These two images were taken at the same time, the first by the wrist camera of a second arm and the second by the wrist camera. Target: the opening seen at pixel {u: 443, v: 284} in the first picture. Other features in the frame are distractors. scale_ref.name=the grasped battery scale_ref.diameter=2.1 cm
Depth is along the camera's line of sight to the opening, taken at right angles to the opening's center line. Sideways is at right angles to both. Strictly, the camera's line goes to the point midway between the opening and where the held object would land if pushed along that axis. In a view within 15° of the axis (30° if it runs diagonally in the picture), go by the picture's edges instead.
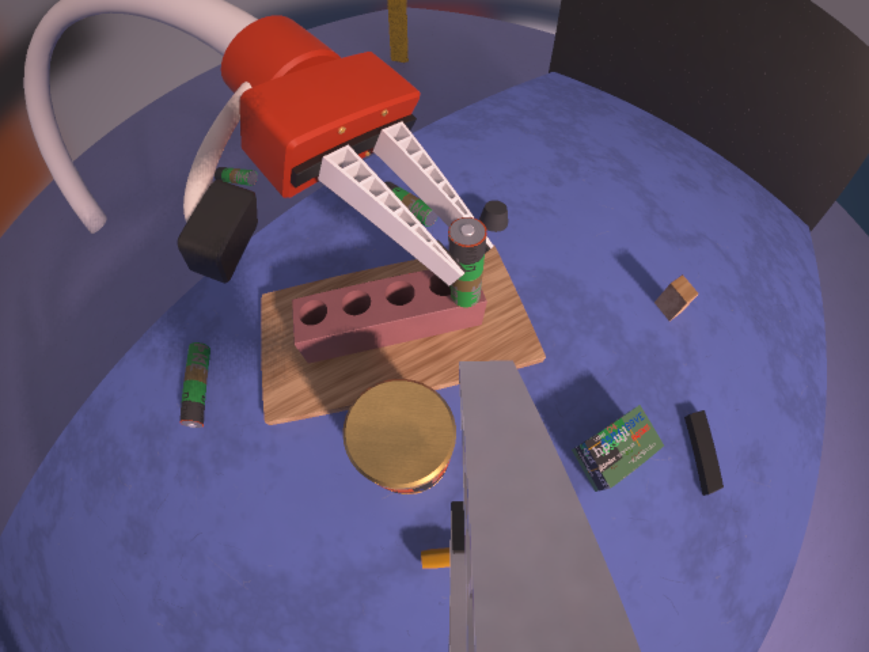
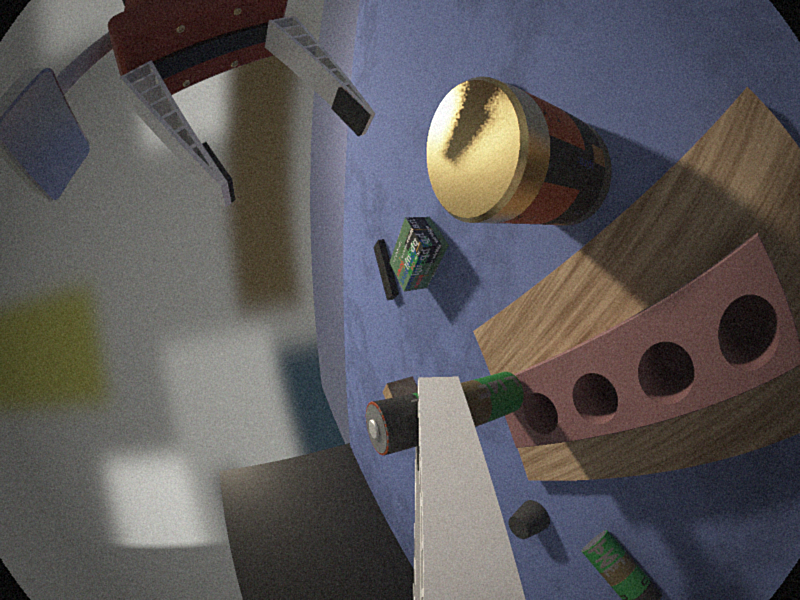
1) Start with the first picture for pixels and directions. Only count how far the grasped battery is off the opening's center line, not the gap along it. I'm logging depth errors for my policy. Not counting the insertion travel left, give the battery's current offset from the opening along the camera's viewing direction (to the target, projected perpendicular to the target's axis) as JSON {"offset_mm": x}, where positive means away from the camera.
{"offset_mm": -10.4}
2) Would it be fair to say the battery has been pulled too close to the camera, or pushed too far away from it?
pulled
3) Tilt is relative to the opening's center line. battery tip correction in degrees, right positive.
-3
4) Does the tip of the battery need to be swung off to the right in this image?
No.
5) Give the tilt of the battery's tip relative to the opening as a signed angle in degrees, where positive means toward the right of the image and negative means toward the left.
+3°
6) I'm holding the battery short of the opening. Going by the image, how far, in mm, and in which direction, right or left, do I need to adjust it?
16.5 mm, left
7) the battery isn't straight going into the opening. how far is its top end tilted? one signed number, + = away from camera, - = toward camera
-6°
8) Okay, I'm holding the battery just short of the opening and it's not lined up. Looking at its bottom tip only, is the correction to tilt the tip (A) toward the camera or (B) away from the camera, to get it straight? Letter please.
A
